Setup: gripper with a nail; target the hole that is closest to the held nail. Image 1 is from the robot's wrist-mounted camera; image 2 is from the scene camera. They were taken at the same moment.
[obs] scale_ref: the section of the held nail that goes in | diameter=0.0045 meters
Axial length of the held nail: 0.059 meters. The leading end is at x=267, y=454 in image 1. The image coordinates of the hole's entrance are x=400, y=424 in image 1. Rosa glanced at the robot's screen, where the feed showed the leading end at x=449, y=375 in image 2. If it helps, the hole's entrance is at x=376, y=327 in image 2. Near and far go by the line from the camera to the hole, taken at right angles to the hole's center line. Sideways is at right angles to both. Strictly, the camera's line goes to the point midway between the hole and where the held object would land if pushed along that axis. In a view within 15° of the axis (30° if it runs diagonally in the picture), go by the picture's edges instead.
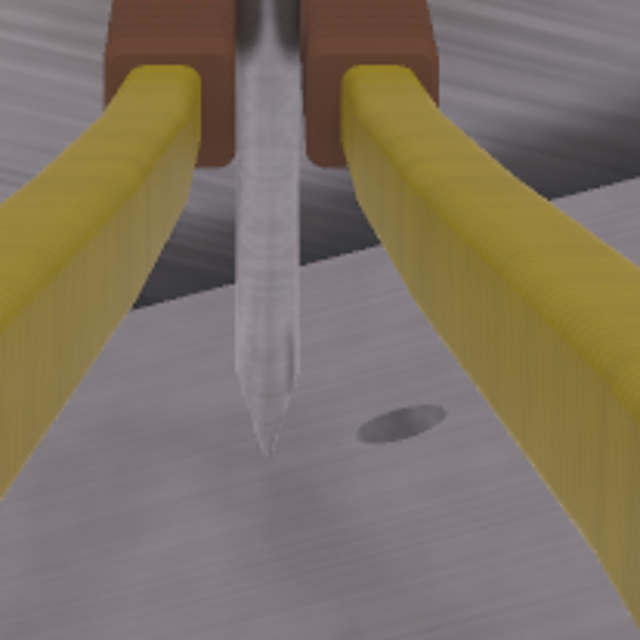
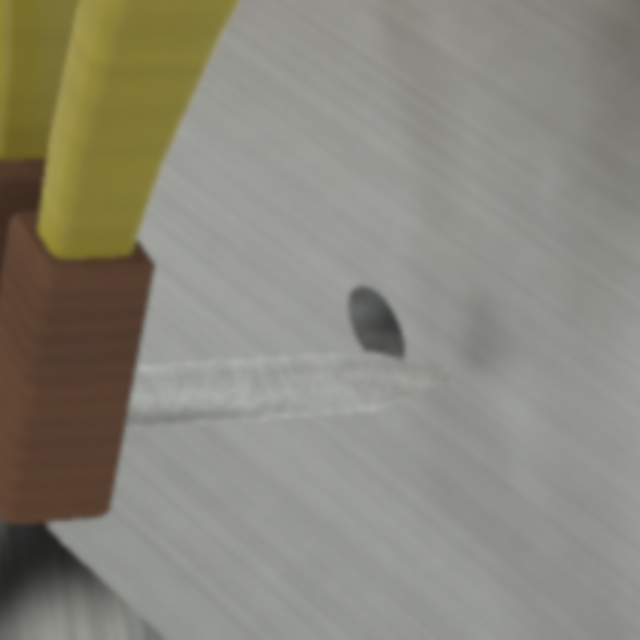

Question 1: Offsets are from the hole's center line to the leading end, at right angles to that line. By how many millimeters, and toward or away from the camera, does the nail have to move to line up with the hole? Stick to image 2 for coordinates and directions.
8.5 mm away from the camera.
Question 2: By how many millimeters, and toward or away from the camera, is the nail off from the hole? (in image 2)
8.5 mm toward the camera.
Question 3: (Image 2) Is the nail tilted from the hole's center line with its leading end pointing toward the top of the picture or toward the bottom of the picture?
Down
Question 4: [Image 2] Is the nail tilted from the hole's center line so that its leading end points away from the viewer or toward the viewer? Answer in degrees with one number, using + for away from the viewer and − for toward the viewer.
-2
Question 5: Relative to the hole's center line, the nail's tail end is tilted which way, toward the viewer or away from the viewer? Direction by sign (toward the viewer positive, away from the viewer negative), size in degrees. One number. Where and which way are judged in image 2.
-2
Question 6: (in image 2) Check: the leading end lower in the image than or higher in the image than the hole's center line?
Lower
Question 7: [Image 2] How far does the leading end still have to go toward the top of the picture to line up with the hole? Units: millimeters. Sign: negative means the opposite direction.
+5.9
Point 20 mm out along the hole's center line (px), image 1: x=331, y=171
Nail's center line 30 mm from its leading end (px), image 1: x=268, y=83
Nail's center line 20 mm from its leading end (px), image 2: x=213, y=391
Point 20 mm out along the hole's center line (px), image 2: x=174, y=425
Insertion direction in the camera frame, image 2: [0.81, -0.32, 0.48]
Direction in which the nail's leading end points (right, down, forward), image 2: [0.93, -0.01, 0.38]
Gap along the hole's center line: 0.9 mm
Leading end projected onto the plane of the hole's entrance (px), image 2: x=458, y=371
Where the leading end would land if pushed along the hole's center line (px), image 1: x=270, y=465
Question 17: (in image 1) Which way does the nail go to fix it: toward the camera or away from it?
Away from the camera, 1.0 mm.
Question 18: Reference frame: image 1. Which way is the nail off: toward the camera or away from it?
Toward the camera, 1.0 mm.
